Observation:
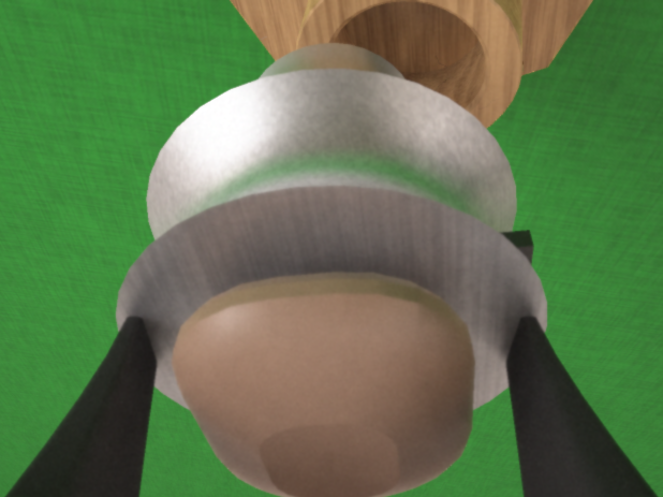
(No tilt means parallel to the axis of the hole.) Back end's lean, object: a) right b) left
a
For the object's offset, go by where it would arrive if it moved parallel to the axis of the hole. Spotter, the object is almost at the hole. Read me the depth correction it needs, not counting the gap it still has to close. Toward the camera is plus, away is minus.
-1.5 mm
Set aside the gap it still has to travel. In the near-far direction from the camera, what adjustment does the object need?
Move it farther from the camera.
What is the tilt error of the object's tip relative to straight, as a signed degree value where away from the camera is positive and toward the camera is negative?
+7.9°
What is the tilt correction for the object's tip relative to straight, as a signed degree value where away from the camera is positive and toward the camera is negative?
-7.9°
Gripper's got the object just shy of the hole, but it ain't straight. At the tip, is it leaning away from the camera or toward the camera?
Away
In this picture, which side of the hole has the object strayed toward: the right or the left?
It has strayed toward the left.
